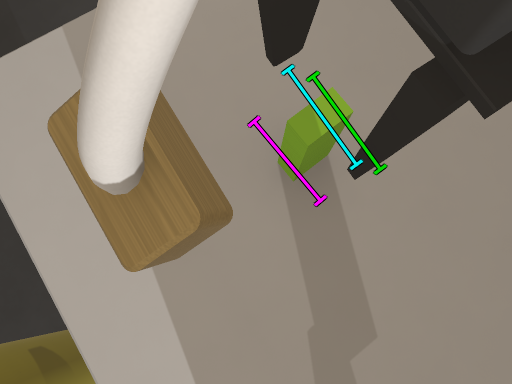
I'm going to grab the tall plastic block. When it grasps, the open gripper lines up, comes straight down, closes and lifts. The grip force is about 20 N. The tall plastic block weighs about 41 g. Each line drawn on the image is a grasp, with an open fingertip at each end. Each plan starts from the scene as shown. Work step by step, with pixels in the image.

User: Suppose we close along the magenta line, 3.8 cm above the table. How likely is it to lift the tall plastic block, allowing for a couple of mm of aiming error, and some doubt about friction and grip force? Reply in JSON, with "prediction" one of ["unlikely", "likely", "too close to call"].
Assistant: Open fingertips: (254, 121) and (320, 200)
Way in: clear.
The fingers overlap it by 4.5 cm from their tips.
Width at the pads: 1.6 cm
Once gripped, the pads press on it head-on.
Weight: about 41 g
Center of mass: (310, 140), 1.4 cm horizontally from the middle of where it's gripped
The pads can hold that.
Answer: {"prediction": "likely"}

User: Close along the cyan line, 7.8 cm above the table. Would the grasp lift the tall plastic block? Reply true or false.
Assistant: Open fingertips: (287, 69) and (356, 164)
Way in: clear.
The fingers overlap it by 0.4 cm from their tips.
Width at the pads: 1.8 cm
Once gripped, the pads press on it head-on.
Weight: about 41 g
Center of mass: (310, 140), 0.2 cm horizontally from the middle of where it's gripped
The pads can hold that.
Answer: true
